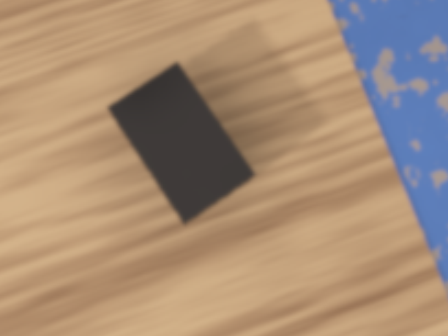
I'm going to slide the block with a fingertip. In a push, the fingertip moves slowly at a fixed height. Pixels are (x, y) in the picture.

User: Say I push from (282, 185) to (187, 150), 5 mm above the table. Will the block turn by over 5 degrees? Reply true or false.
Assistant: true
